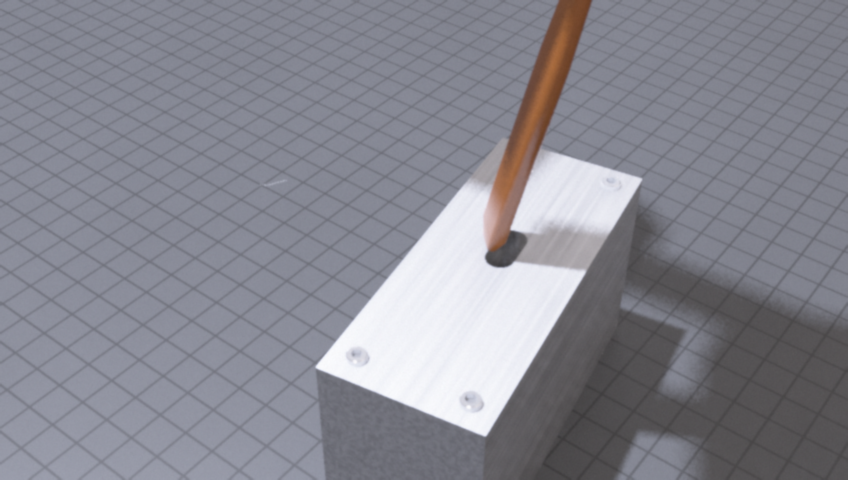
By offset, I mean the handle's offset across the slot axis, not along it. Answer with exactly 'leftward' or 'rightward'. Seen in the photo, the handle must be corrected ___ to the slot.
rightward
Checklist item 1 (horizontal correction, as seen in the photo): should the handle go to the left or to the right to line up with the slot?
Right
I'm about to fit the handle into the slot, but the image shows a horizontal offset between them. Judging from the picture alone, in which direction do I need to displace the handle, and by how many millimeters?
Right, 3.5 mm.
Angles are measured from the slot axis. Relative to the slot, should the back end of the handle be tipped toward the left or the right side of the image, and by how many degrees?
Toward the left side, 12 degrees
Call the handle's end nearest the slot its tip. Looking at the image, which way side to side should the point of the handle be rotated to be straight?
Right
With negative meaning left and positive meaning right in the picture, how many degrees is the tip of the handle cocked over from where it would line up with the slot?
-12°
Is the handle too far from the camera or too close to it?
Too far from the camera, by 1.4 mm.
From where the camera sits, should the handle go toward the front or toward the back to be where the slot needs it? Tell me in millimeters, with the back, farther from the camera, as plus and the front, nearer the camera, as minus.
-1.4 mm
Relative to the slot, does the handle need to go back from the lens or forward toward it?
Forward toward the lens, 1.4 mm.
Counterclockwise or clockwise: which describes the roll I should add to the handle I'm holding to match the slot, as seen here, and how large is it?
Clockwise, 37°.
